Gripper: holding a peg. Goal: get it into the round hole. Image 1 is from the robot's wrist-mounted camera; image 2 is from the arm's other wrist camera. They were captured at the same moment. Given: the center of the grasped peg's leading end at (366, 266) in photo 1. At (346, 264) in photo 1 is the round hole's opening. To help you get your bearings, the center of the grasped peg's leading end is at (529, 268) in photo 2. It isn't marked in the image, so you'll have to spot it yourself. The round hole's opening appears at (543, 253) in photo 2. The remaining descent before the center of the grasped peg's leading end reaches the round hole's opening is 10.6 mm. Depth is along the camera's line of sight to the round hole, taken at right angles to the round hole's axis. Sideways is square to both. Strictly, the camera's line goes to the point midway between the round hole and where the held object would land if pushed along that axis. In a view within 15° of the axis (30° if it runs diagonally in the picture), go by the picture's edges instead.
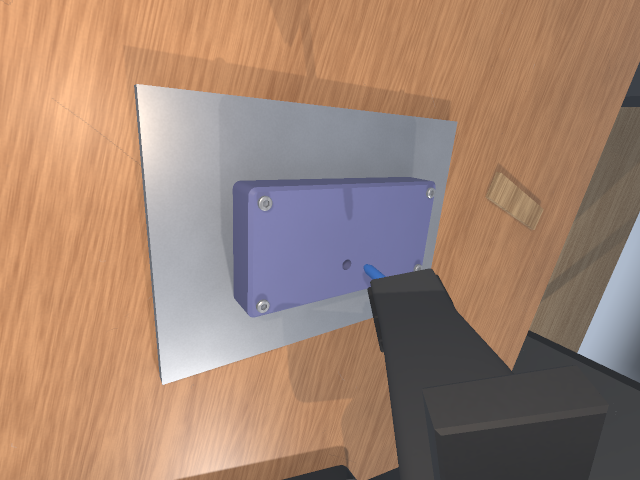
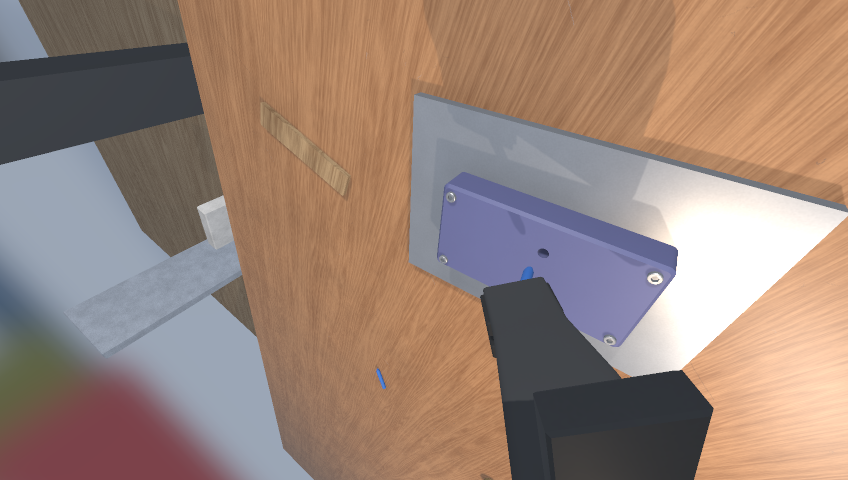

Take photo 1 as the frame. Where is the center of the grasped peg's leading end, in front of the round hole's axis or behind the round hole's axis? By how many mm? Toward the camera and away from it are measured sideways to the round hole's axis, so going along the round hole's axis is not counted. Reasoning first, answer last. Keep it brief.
Photo 1: tip at (366, 266), round hole at (346, 264)
Photo 2: tip at (529, 268), round hole at (543, 253)
Let g be the gap along the axis, d the offset away from photo 1's camera, and s the offset downward in photo 1
s ≈ -3.2 mm
In photo 1 it looks 7.6 mm out along the axis: 0.71 g + 0.71 d + 0.01 s = 7.6
In photo 2 it looks -1.5 mm across the axis (right is positive): -0.92 d + 0.38 s = -1.5
Solving: g = 10.4 mm, d = 0.3 mm
=> 0.3 mm behind

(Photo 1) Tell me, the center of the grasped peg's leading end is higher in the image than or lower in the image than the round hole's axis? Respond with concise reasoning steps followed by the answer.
Tip at (366, 266), round hole at (346, 264)
Gap along the axis ≈ 10.6 mm
Pushed straight in, it lands at (350, 258)
Its miss has a component of 7.1 px toward the top of the picture
Scale that way ≈ 2.21 px/mm
Offset = 7.1 / 2.21 = 3.2 mm
=> higher
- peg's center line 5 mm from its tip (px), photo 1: (372, 272)
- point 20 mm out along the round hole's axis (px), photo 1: (377, 281)
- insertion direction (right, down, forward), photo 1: [-0.55, -0.29, 0.79]
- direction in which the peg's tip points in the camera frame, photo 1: [-0.41, -0.39, 0.83]
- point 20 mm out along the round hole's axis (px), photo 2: (527, 279)
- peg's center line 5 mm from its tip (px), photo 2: (527, 275)
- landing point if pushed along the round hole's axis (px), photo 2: (537, 256)

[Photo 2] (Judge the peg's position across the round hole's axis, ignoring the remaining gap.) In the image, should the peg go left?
No

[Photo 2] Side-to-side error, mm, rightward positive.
-1.5 mm
